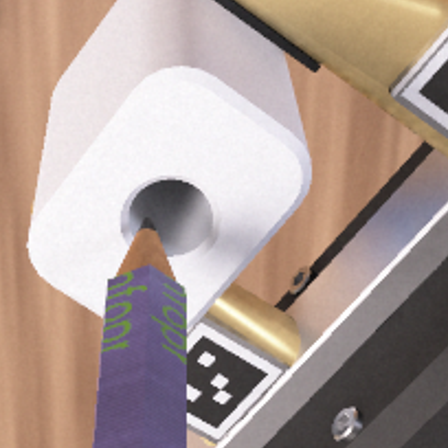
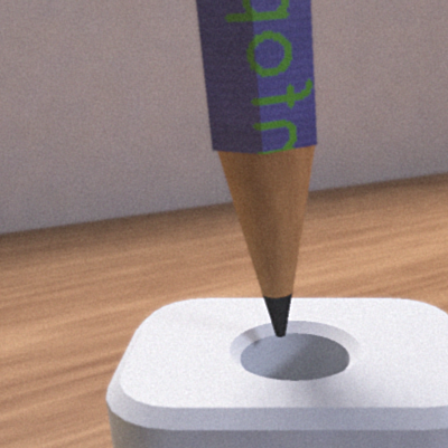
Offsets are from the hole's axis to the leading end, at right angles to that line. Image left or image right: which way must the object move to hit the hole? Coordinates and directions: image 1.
Image right
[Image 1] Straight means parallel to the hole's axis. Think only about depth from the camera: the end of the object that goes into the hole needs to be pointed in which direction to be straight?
Away from the camera
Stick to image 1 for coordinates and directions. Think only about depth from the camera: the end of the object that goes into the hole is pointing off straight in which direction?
Toward the camera
